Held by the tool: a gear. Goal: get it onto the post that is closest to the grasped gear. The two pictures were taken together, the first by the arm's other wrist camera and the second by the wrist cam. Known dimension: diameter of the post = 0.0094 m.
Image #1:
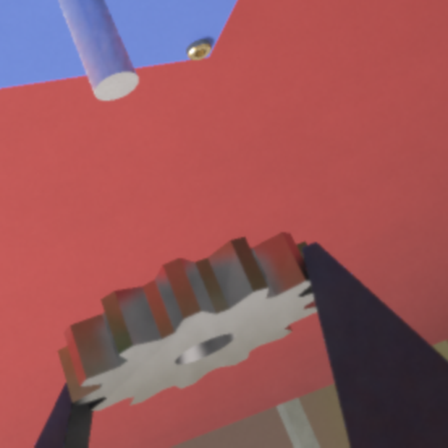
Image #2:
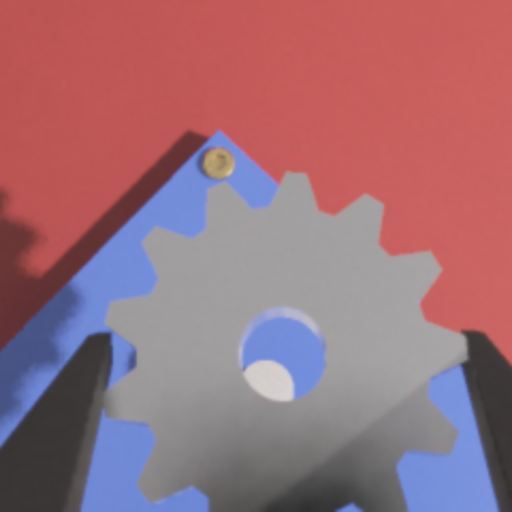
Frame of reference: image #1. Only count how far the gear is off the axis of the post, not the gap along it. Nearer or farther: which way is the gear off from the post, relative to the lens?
Farther

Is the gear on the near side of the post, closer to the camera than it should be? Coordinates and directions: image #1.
No

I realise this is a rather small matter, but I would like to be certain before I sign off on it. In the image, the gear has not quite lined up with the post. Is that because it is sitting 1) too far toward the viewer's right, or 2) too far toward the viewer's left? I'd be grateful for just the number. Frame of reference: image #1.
2

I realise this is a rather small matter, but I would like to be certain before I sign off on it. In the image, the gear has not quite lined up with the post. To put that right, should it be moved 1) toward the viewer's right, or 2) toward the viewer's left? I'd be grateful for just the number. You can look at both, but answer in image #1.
1

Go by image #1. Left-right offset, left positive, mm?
2.9 mm
